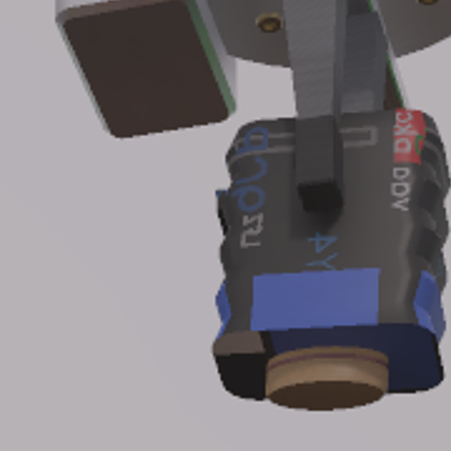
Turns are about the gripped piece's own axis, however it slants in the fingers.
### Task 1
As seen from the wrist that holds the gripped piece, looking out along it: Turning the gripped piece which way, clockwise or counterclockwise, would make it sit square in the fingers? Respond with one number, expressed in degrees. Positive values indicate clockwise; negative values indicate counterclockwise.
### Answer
4
